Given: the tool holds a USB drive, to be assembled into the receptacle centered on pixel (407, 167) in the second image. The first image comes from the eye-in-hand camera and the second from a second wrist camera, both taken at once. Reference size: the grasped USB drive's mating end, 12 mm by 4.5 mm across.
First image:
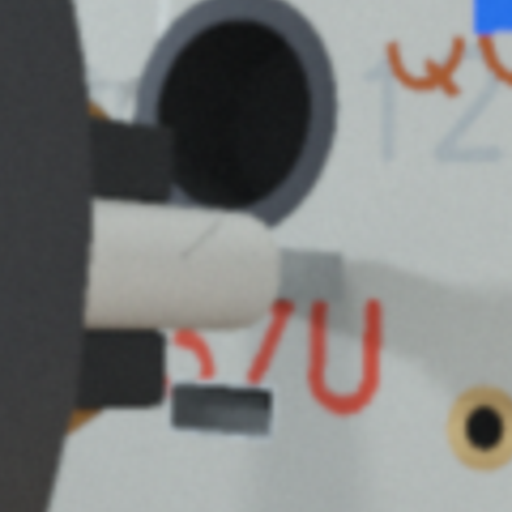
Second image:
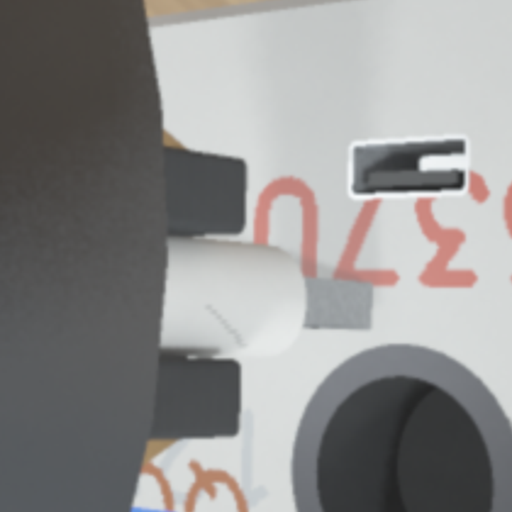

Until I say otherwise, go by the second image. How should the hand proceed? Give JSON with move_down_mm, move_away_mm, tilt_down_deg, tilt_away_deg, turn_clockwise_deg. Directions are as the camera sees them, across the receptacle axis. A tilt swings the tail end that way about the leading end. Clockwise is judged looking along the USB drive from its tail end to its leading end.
{"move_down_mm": -13.8, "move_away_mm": -7.2, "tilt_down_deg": 0, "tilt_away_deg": 0, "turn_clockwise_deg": 0}
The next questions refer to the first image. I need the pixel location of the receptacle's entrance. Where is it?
(220, 409)
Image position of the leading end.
(290, 276)
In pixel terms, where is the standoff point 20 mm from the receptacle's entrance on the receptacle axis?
(85, 414)
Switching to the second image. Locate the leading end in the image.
(321, 305)
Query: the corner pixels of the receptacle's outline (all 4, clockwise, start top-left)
(352, 145), (466, 138), (465, 191), (351, 195)
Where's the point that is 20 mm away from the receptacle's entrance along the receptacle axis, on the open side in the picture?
(276, 146)
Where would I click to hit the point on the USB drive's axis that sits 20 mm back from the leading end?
(185, 297)
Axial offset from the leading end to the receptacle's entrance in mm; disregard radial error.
1 mm
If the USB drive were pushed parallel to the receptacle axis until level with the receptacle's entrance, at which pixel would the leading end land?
(329, 305)
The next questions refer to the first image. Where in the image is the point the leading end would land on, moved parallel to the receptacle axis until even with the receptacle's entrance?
(298, 276)
